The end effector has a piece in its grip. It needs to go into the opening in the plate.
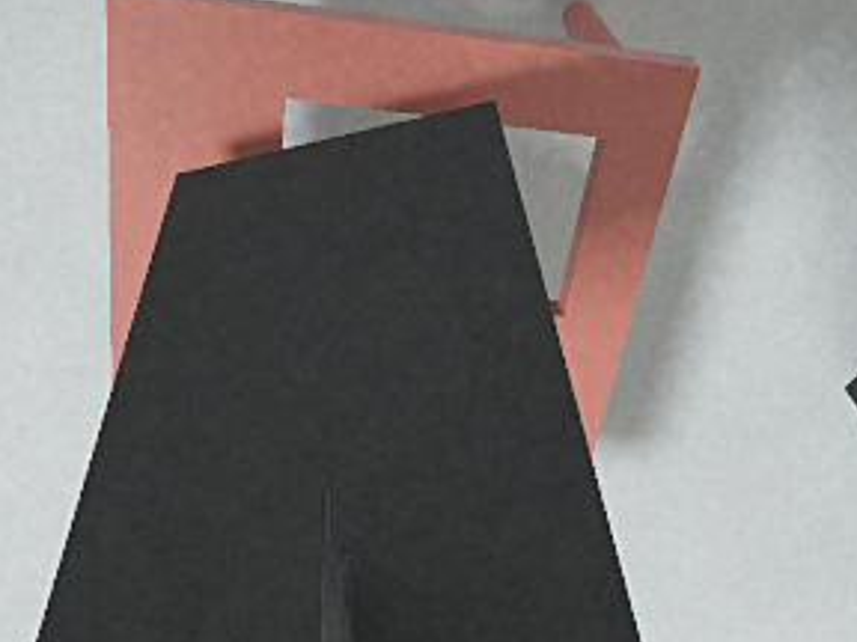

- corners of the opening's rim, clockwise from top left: (286, 98), (606, 138), (563, 317), (271, 285)
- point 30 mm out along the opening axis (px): (453, 315)
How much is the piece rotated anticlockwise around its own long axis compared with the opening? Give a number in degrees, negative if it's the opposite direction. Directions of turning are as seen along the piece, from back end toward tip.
20
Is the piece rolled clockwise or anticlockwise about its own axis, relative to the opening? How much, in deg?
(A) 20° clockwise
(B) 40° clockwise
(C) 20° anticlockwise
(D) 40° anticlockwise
C
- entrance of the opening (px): (433, 214)
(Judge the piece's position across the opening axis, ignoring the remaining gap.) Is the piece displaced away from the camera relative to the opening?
No
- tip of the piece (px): (353, 226)
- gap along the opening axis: 9.1 mm
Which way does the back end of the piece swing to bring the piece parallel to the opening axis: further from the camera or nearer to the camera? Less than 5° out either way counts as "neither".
neither
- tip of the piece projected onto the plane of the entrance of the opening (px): (351, 200)
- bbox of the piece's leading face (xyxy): [176, 99, 519, 338]
